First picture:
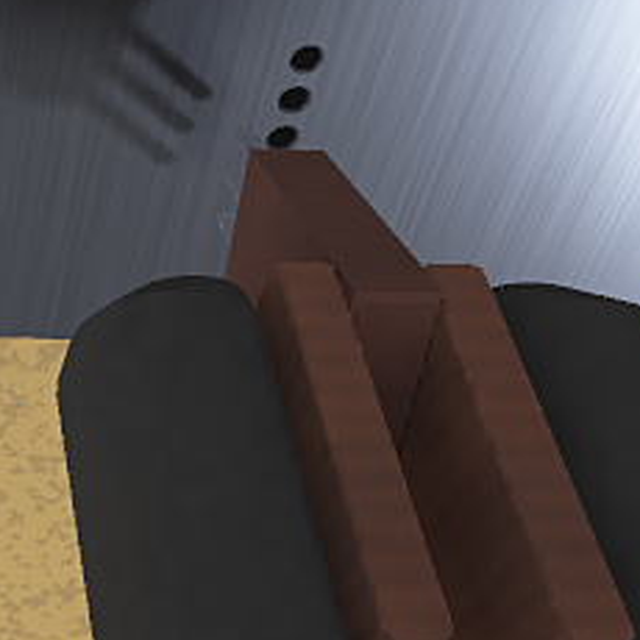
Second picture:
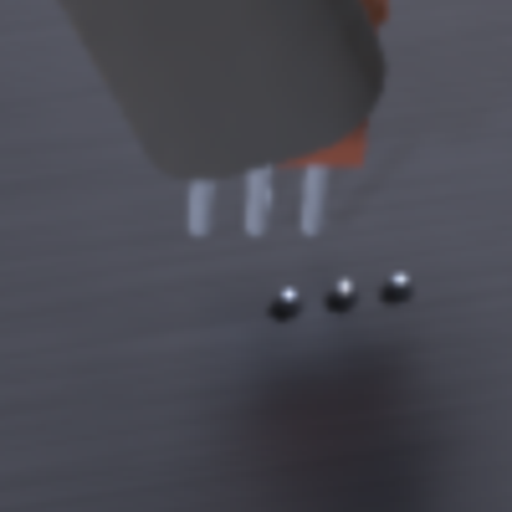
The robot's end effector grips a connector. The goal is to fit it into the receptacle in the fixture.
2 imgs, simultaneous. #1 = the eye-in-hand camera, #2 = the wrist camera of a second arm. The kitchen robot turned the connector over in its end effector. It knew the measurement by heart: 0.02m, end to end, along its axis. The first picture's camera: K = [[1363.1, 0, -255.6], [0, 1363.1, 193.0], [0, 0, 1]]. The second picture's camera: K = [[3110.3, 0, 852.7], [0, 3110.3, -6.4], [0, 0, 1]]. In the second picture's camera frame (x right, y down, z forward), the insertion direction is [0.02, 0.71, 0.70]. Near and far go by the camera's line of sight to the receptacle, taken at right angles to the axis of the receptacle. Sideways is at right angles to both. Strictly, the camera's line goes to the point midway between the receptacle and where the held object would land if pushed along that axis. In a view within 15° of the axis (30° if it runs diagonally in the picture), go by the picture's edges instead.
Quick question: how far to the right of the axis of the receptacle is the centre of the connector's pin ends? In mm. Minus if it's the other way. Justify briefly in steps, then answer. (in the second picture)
Leading end at [256, 227], receptacle at [340, 298]
Gap along the axis ≈ 2.3 mm
Pushed straight in, it lands at [263, 259]
Its miss has a component of 66.7 px left
Scale that way ≈ 22.02 px/mm
Offset = 66.7 / 22.02 = 3.0 mm
=> -3.0

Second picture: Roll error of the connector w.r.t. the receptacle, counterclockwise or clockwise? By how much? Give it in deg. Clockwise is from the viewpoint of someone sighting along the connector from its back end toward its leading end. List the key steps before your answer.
Across its leading end, its midline runs from [189, 227] to [322, 226]
Matched to the receptacle, that would run from [189, 227] to [322, 226]
So it's rolled about 0°
=> 0 degrees

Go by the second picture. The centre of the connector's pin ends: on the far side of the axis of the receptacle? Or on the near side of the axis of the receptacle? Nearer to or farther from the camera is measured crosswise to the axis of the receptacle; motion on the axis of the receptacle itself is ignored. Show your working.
The second picture: leading end at [256, 227], receptacle at [340, 298]
The first picture: leading end at [233, 176], receptacle at [294, 100]
Let g be the gap along the axis, d the offset away from the second picture's camera, and s the offset to the right in the second picture
s ≈ -3.0 mm
In the second picture it looks 4.0 mm out along the axis: 0.65 g + 0.76 d + 0.01 s = 4.0
In the first picture it looks 2.3 mm out along the axis: 0.63 g - 0.37 d - 0.68 s = 2.3
Solving: g = 2.3 mm, d = 3.3 mm
=> Far side

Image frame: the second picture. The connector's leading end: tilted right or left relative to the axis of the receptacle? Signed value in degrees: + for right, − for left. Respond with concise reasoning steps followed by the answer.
Leading end at [256, 227]
10 mm back along its center line: [268, 73]
If it were straight, that would be at [221, 76]
The difference has a component of 46.5 px right
At about 23.26 px/mm, that's 46.5 / 23.26 = 2.0 mm
Its back end leans asin(2.0 / 10) = 12° that way, so its leading end points left
=> -12

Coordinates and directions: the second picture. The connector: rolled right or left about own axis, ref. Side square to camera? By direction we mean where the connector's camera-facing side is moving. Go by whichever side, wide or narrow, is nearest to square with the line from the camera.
Right
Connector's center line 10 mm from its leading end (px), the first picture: [297, 269]
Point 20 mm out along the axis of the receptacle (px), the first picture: [436, 371]
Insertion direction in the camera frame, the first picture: [0.02, -0.62, 0.79]
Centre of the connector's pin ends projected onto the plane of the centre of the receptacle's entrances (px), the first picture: [223, 150]
